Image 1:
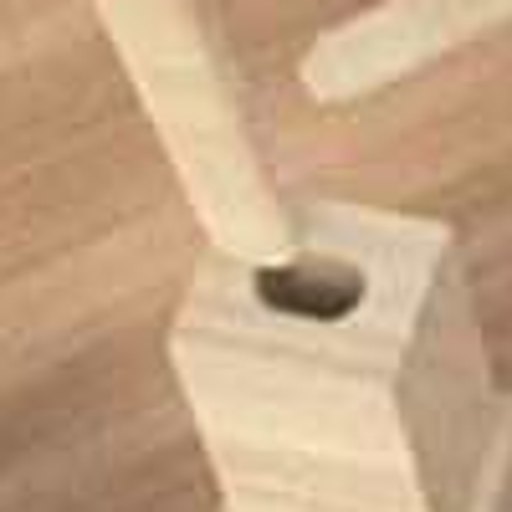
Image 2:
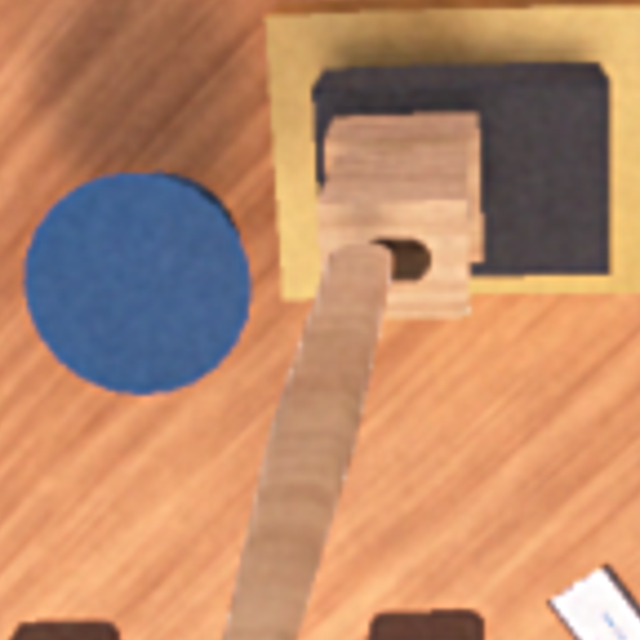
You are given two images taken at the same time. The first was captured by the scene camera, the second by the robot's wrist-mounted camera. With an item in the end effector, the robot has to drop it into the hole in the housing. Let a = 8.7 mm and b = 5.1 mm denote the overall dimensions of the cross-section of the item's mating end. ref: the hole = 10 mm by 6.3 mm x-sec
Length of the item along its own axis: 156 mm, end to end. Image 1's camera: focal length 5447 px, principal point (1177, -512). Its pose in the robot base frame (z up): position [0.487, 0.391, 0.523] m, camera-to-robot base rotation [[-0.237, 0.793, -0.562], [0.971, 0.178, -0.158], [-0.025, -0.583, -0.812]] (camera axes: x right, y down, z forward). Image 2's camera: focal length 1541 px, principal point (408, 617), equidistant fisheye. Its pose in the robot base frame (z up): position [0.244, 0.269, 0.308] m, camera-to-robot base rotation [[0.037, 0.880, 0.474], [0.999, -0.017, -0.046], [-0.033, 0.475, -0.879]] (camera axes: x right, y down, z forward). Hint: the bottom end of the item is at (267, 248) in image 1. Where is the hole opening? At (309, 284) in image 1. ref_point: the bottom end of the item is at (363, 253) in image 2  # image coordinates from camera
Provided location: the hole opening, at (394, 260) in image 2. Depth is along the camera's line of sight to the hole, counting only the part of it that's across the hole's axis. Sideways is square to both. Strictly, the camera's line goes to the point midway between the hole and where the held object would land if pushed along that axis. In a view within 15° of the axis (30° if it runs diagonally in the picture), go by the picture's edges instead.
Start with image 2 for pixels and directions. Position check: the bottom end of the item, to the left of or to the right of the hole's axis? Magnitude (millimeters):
4.2 mm left

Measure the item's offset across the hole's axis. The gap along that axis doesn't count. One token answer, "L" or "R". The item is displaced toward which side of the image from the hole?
L

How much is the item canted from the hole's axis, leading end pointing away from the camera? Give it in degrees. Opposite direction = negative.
-3

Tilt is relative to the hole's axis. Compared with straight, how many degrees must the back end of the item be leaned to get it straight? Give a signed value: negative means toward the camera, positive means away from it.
-3°

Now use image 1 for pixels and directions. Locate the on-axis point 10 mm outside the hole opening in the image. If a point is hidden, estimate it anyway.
(290, 228)

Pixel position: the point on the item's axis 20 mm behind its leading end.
(218, 144)

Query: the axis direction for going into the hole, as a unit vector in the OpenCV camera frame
[0.03, 0.58, 0.81]

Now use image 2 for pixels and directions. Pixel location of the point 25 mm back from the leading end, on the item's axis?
(345, 318)

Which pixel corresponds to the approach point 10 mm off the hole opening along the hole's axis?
(390, 281)

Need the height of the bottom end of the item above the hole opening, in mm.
1.8

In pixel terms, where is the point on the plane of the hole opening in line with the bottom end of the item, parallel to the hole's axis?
(363, 250)

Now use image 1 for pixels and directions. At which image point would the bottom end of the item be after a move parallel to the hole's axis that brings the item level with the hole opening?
(271, 258)
